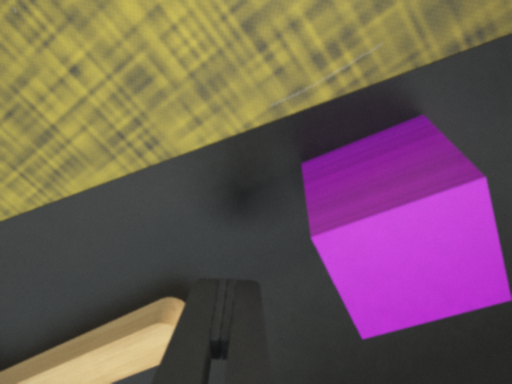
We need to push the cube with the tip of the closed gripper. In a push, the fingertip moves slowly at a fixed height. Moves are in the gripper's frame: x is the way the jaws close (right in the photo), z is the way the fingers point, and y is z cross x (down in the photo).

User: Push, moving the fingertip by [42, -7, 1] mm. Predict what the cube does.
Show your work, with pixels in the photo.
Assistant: The push goes from [228, 288] to [380, 277].
In the photo, it goes mostly right.
The center of mass is at [393, 223]. Projected to the push's height, it's at [397, 231].
The push's line passes below the center of mass.
Pushing right, below the center of mass, turns it counterclockwise.
Answer: It slides, and turns counterclockwise by about 40° (seen from above).

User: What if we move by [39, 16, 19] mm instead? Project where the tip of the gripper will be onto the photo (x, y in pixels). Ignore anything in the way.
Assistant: [346, 280]

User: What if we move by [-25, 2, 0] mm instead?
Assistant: [143, 289]
